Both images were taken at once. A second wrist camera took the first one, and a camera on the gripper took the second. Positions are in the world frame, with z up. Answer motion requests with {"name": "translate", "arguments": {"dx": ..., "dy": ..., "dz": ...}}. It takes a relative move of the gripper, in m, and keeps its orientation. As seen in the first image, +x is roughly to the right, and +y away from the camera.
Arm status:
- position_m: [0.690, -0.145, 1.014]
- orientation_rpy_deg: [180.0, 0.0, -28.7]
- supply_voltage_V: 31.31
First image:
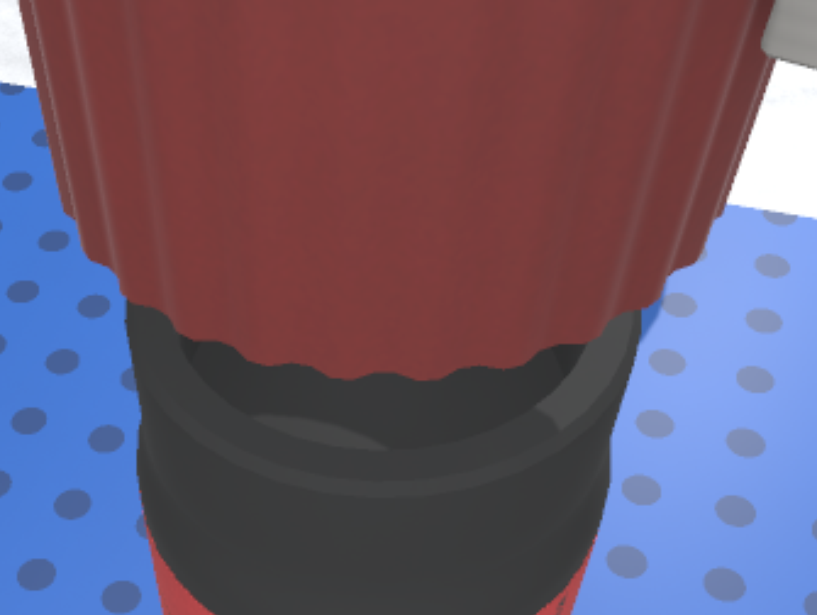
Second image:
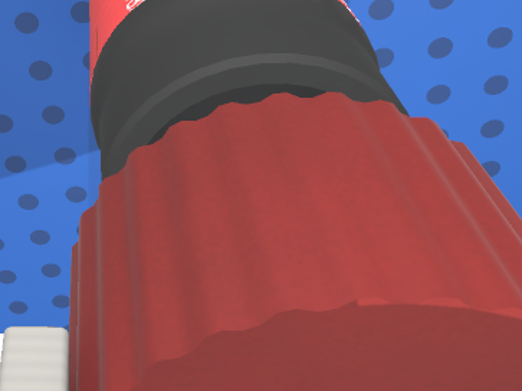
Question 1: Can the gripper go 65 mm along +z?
{"name": "translate", "arguments": {"dx": 0.000, "dy": 0.000, "dz": 0.065}}
